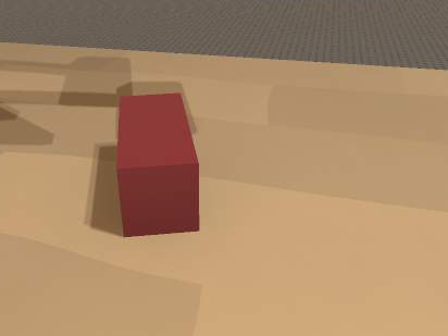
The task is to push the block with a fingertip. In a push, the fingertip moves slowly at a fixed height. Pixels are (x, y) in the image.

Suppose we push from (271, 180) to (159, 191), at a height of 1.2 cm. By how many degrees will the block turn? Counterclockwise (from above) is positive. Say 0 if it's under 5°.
-25
